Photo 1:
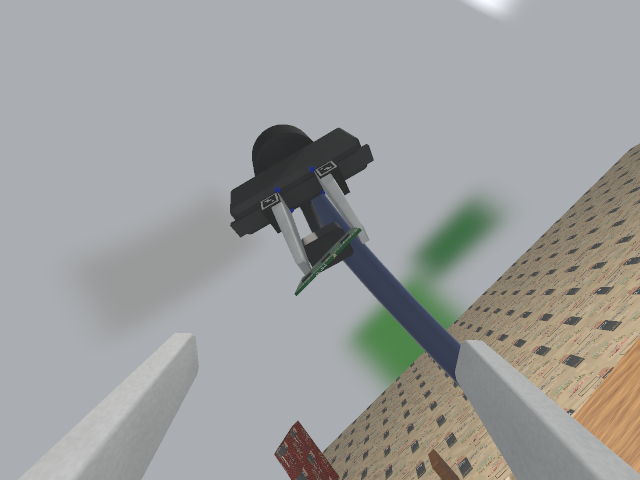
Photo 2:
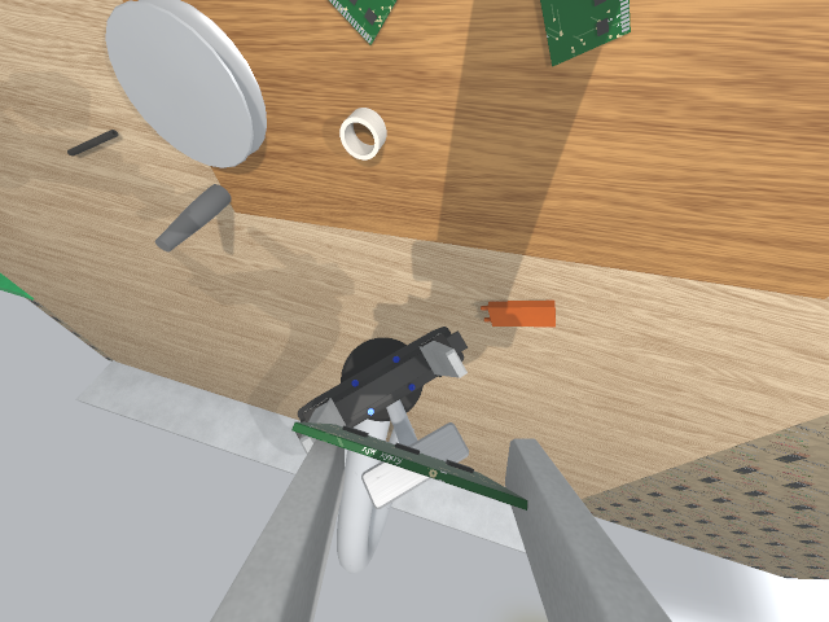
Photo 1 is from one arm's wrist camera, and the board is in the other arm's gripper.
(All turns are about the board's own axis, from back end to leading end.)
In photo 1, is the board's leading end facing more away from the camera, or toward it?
toward

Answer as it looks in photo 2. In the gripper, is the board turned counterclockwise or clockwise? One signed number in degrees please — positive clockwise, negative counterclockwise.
16

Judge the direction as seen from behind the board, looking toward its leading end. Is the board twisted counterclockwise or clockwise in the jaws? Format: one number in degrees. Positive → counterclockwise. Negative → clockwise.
-16

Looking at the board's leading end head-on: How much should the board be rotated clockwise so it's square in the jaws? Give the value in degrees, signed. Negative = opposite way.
16
